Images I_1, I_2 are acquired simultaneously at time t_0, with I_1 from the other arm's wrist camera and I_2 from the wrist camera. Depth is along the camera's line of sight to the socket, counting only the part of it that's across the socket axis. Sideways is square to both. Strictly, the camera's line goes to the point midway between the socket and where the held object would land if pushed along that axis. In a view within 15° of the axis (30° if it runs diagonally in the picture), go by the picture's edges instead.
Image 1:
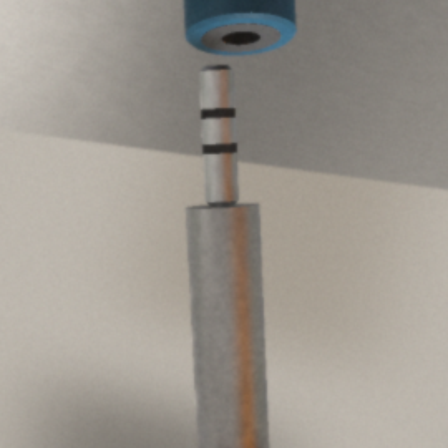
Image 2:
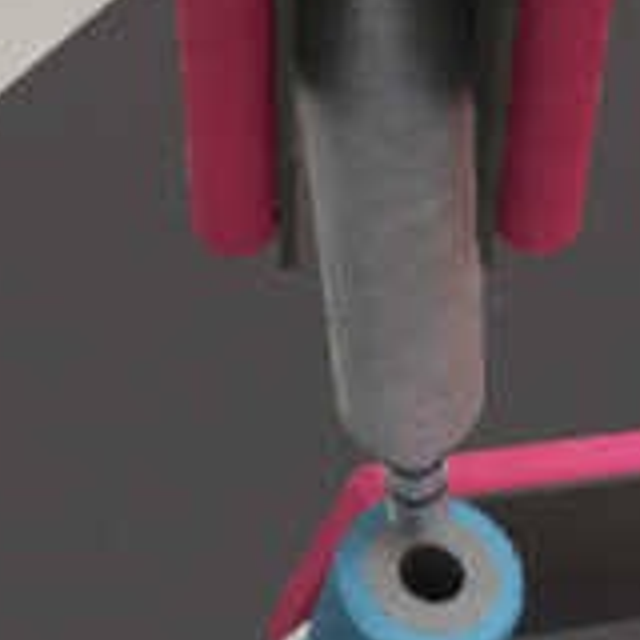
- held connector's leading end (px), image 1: (215, 65)
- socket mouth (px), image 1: (240, 37)
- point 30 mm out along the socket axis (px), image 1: (254, 335)
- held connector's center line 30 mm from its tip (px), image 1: (229, 359)
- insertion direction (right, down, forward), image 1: [-0.04, -0.99, 0.09]
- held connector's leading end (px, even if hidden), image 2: (419, 512)
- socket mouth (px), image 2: (431, 573)
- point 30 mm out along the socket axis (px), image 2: (568, 251)
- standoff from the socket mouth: 2.7 mm
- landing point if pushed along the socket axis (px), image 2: (409, 537)
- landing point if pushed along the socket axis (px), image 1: (214, 40)

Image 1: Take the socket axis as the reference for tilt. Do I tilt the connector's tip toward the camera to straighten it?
No.

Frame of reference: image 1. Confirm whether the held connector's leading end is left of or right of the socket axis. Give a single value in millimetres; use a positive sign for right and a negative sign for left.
-2.6

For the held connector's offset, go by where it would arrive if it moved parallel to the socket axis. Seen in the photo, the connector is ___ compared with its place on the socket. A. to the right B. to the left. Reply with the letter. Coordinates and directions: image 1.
B

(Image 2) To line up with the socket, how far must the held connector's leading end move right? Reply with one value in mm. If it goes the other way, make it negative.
2.0

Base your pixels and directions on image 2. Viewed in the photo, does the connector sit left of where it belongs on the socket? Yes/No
Yes
